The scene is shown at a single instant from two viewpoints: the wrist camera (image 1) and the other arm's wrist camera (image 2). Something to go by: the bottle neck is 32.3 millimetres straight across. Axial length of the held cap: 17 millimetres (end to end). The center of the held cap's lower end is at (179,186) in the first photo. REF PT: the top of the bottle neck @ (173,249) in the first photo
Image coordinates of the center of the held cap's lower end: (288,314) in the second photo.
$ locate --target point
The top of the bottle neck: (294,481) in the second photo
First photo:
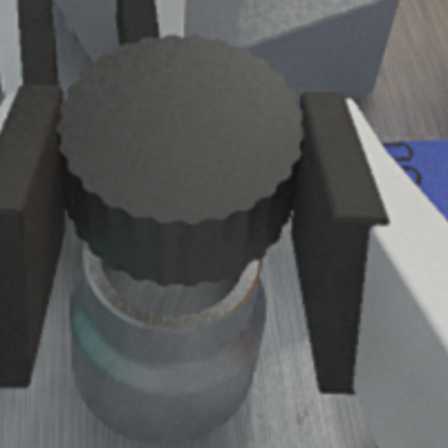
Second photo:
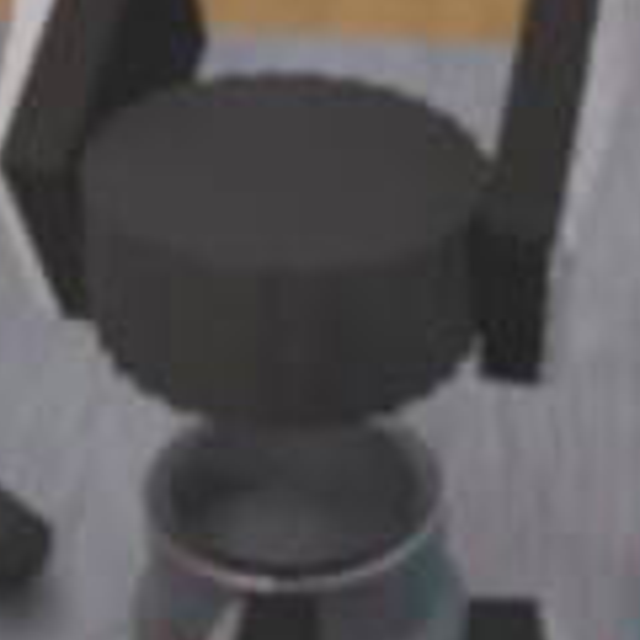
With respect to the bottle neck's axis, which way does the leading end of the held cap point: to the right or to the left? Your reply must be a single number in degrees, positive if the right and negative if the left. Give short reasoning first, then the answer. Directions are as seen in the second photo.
Leading end at (288,314)
10 mm back along its center line: (288,225)
If it were straight, that would be at (284,225)
The difference has a component of 3.9 px to the right
At about 10.65 px/mm, that's 3.9 / 10.65 = 0.4 mm
Its back end leans asin(0.4 / 10) = 2° that way, so its leading end points to the left
Answer: -2
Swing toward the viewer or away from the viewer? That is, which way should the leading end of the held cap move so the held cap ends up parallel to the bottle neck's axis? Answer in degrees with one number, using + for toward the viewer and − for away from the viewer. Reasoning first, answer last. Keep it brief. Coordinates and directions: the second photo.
Leading end at (288,314)
10 mm back along its center line: (288,225)
If it were straight, that would be at (284,225)
The difference has a component of 0.4 px toward the viewer
At about 5.43 px/mm, that's 0.4 / 5.43 = 0.1 mm
Its back end leans asin(0.1 / 10) = 1° that way, so its leading end points away from the viewer
Answer: 1
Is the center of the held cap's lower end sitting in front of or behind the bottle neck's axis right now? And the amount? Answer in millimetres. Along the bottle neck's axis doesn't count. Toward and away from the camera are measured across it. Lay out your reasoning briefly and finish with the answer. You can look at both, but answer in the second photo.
The second photo: leading end at (288,314), bottle neck at (294,481)
The first photo: leading end at (179,186), bottle neck at (173,249)
Let g be the gap along the axis, d the offset away from the second photo's camera, and s the offset to the right in the second photo
s ≈ 0.2 mm
In the second photo it looks 16.4 mm out along the axis: 0.78 g + 0.63 d = 16.4
In the first photo it looks 10.2 mm out along the axis: 0.55 g - 0.8 d - 0.26 s = 10.2
Solving: g = 20.2 mm, d = 1.1 mm
Answer: 1.1 mm behind
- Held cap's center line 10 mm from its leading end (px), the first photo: (180,148)
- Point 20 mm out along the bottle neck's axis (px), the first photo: (179,182)
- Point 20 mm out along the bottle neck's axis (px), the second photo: (286,323)
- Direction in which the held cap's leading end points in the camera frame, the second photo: [-0.06, 0.75, 0.66]
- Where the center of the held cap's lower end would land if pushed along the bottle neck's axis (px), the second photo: (295,475)
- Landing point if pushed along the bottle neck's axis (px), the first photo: (173,254)
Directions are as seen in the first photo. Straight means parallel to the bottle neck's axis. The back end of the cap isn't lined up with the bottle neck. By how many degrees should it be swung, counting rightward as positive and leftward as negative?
+2°
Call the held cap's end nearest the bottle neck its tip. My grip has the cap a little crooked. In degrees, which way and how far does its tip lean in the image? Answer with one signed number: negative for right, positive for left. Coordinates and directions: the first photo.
-2°
